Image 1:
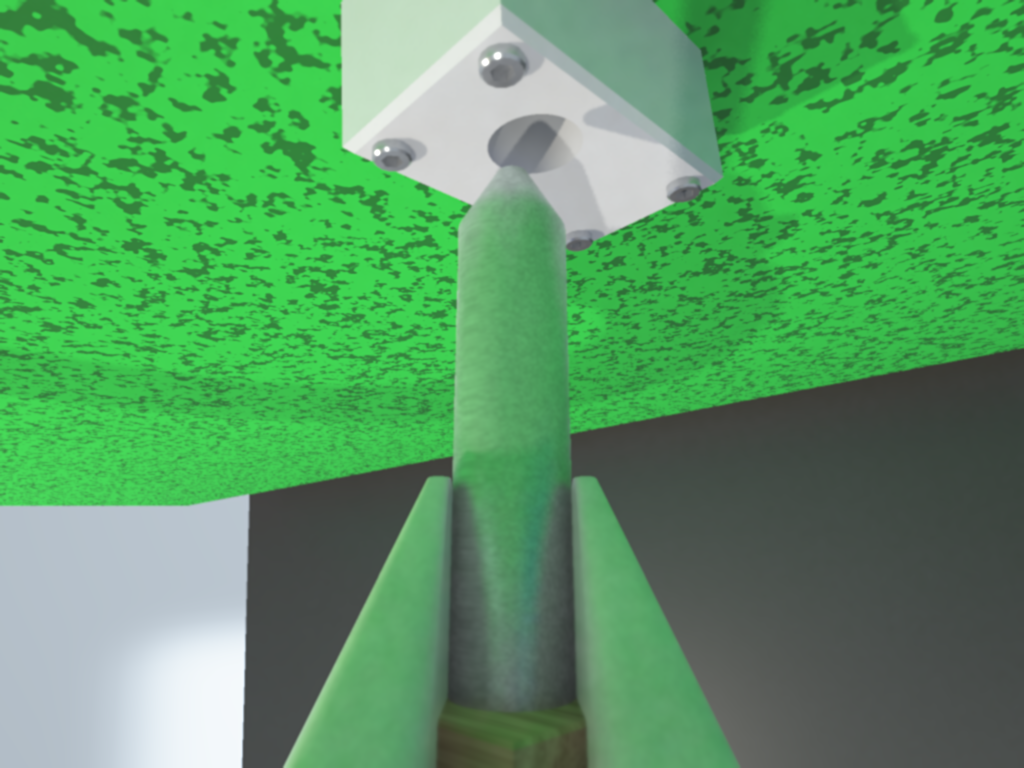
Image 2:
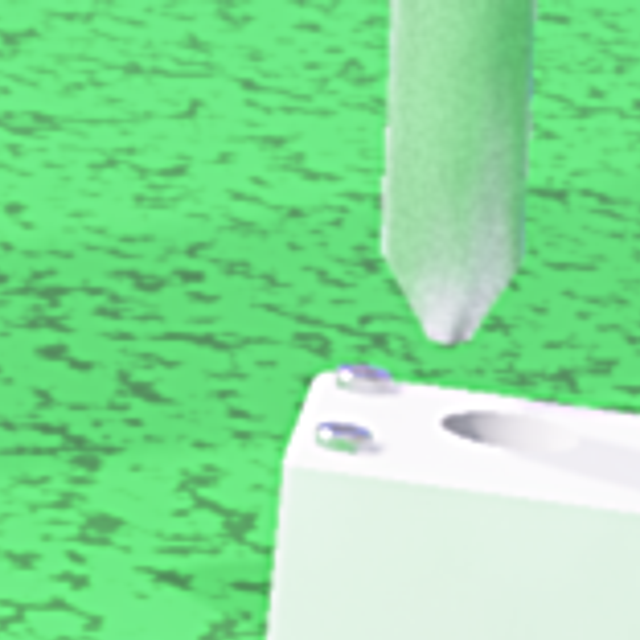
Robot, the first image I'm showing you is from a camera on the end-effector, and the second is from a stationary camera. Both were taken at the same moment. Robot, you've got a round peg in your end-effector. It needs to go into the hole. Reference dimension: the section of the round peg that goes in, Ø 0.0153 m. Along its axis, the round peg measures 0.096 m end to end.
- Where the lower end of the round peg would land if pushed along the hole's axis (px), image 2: [440, 417]

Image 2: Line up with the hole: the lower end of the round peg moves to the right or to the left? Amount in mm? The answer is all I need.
Right, 7.7 mm

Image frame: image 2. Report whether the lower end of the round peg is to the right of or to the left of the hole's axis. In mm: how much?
Left, 7.7 mm

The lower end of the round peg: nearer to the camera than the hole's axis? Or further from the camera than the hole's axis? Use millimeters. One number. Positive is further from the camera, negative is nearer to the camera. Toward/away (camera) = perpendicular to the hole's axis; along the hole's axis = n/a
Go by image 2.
+1.7
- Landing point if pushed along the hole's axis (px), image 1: [507, 121]
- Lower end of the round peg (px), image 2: [448, 336]
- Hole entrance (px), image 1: [535, 146]
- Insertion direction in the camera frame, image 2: [-0.15, 0.92, 0.37]
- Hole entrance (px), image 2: [510, 430]
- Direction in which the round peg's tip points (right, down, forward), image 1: [0.00, -0.97, 0.25]
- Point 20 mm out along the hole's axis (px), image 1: [546, 259]
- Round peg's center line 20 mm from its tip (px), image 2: [457, 155]

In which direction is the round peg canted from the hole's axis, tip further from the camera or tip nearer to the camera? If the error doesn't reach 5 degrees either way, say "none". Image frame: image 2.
none

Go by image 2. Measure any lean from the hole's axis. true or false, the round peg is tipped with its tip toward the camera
false
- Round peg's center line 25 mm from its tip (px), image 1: [512, 335]
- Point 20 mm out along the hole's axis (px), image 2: [530, 251]
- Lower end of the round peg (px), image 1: [512, 174]
